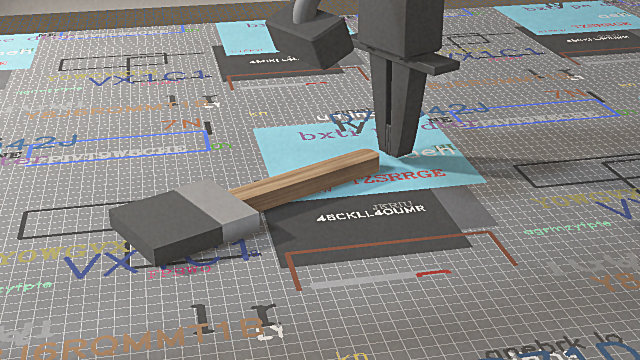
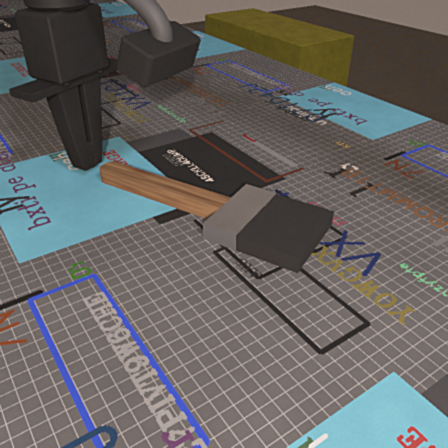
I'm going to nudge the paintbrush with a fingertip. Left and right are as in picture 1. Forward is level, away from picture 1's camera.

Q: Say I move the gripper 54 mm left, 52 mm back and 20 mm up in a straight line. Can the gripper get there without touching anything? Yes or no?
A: No
